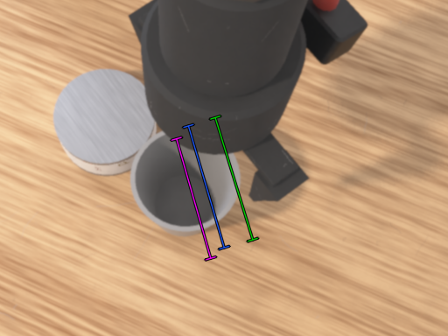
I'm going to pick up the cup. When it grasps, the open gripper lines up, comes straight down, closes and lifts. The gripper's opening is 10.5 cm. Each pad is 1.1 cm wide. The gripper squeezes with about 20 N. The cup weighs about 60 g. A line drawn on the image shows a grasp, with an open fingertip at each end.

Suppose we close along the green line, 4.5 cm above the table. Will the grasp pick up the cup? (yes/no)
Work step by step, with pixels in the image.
Open fingertips: (215, 117) and (252, 239)
Way in: clear.
The fingers overlap it by 3.3 cm from their tips.
They meet a corner or a slope.
That's too steep for friction to hold.
Answer: no
